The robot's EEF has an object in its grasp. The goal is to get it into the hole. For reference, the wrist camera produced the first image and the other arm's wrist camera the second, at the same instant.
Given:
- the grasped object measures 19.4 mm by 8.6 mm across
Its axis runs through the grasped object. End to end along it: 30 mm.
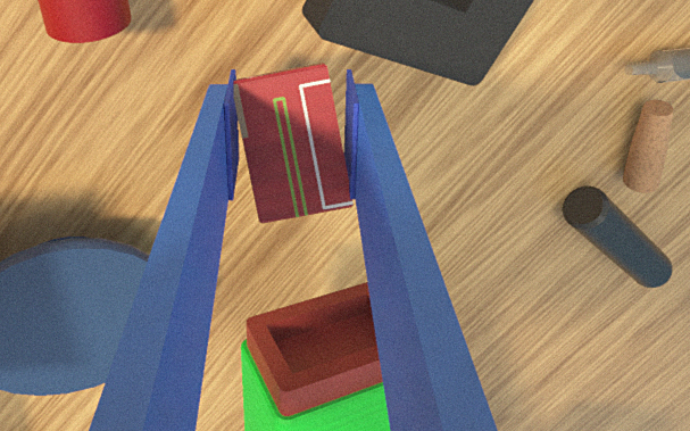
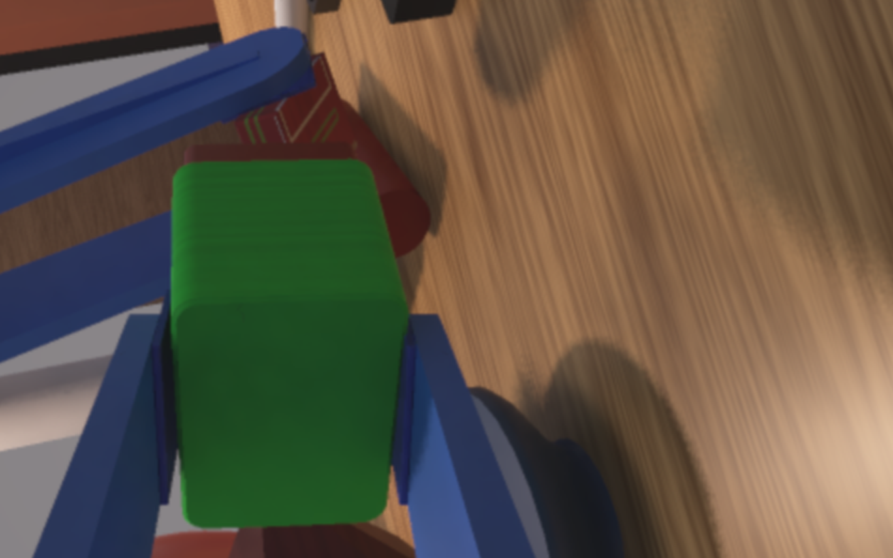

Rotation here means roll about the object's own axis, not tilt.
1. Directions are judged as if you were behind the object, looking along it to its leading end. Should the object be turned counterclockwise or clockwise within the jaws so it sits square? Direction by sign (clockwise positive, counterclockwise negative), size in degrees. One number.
-2
